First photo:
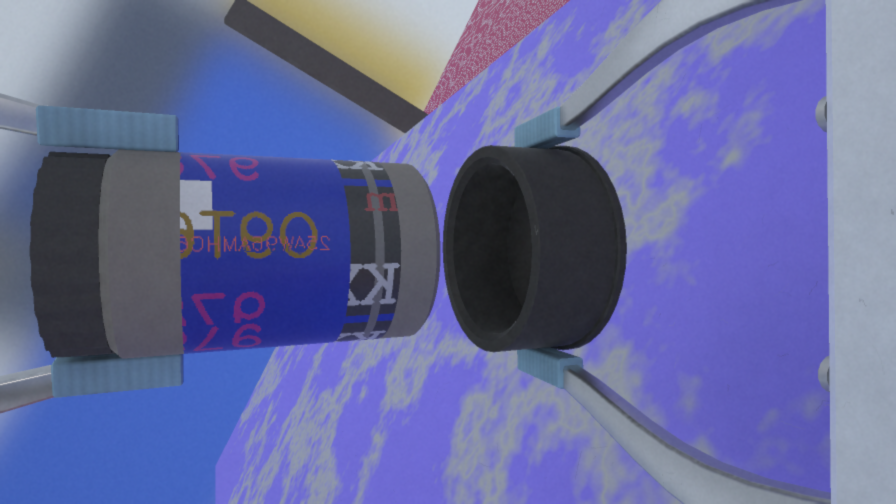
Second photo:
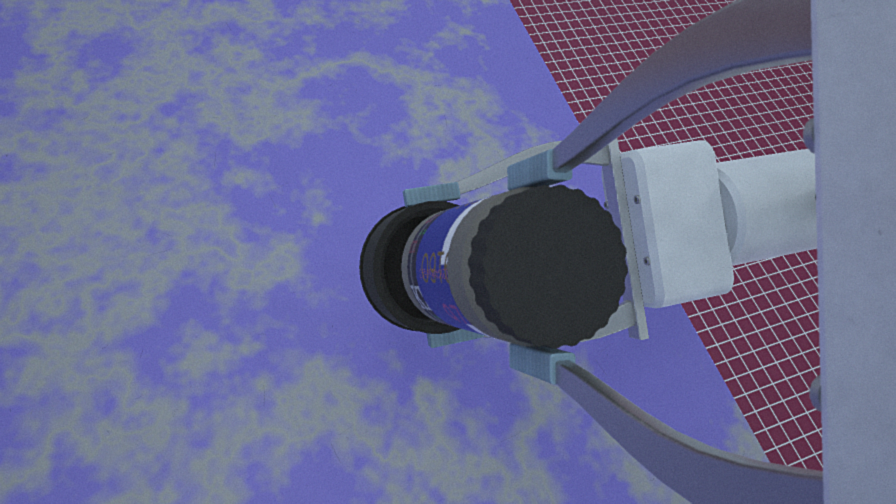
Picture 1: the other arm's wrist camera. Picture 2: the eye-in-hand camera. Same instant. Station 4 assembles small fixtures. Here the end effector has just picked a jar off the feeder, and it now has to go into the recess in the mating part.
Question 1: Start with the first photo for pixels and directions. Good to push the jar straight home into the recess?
Yes. It's lined up and straight, so guide it straight in.
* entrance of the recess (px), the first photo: [482, 249]
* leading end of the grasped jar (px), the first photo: [409, 250]
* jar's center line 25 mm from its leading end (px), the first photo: [328, 251]
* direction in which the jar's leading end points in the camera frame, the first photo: [0.92, -0.01, 0.40]
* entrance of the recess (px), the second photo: [438, 267]
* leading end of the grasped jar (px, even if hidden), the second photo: [456, 267]
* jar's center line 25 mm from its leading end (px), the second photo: [476, 266]
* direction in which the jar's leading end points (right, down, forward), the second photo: [-0.32, 0.03, 0.95]
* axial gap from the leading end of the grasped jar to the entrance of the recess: 25 mm
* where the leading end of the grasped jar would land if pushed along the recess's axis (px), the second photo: [438, 267]
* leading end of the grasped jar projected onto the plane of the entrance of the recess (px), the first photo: [482, 249]
